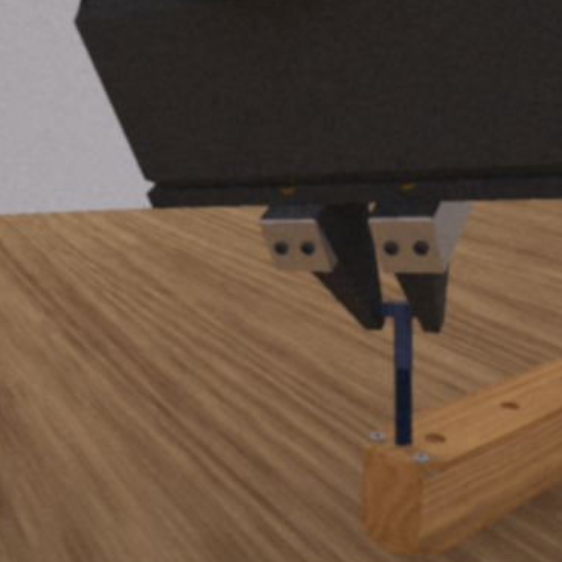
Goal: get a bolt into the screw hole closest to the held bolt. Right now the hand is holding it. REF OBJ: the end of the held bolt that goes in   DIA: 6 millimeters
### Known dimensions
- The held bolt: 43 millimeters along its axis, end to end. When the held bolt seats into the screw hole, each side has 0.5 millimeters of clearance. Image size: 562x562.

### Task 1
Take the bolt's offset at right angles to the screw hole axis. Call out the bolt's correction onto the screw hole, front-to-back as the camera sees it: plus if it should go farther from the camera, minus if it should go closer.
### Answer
+7.2 mm

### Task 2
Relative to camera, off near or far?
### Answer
Near

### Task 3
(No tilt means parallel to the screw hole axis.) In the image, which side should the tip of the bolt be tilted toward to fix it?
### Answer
Left

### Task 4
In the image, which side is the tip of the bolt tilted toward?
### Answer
Right

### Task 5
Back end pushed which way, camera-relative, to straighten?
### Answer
Toward the camera.

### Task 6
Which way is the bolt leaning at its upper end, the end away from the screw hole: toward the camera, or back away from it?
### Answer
Back away from it

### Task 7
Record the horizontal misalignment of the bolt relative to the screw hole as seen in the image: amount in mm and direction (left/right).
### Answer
9.6 mm left

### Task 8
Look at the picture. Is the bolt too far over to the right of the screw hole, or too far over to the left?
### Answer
left
